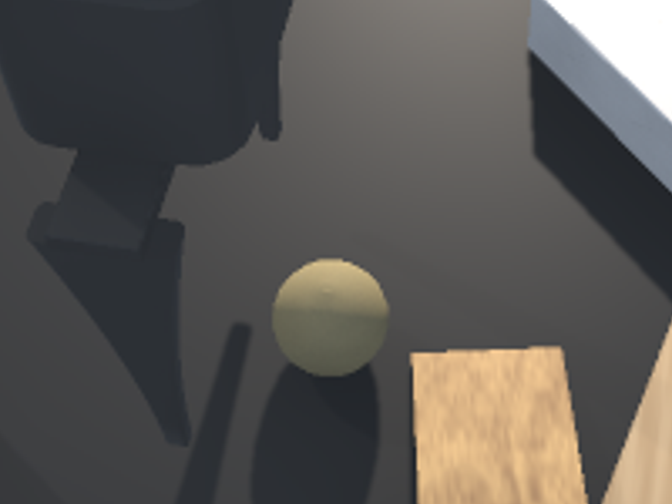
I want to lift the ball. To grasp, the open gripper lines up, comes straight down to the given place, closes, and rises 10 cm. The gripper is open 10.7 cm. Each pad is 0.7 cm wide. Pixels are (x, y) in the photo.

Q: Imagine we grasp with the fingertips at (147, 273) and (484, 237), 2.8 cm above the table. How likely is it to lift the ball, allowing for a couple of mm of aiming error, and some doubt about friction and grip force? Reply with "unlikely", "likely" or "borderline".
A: unlikely
